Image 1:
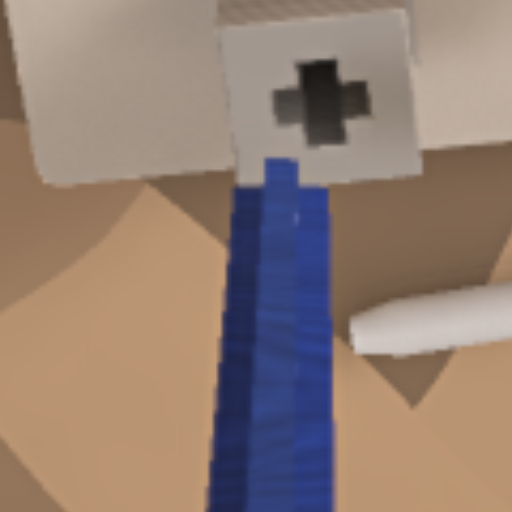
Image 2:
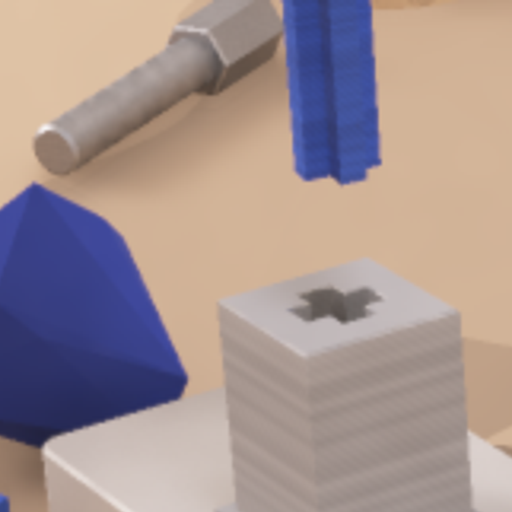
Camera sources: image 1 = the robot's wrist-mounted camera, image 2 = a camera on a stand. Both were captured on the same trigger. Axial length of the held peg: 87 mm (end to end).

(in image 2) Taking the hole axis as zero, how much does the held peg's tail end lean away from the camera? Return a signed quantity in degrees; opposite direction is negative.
-1

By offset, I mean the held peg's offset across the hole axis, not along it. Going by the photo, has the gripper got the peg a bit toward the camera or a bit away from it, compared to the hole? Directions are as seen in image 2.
A bit toward the camera, 4.3 mm.

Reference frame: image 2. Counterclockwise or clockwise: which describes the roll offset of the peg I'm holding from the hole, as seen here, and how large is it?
Clockwise, 7°.

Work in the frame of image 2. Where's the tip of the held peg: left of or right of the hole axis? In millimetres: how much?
1.3 mm right

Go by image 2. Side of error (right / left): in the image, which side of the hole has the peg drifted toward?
Right

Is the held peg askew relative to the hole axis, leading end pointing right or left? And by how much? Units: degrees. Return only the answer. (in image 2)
1° left

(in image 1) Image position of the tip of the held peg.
[281, 200]

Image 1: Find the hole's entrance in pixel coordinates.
[320, 104]

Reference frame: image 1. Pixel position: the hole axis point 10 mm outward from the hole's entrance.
[323, 154]

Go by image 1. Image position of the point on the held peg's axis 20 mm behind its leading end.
[276, 339]

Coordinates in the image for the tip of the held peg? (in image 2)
[338, 168]

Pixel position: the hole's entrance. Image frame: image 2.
[337, 303]

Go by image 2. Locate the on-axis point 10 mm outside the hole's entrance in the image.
[331, 225]

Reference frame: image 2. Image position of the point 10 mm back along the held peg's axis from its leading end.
[332, 87]

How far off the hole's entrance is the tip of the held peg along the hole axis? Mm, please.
18.6 mm

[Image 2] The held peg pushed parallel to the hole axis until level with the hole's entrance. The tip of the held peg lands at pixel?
[349, 317]

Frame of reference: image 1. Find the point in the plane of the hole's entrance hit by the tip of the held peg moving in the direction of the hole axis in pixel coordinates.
[281, 101]

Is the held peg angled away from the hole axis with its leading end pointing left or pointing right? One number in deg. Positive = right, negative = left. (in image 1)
1
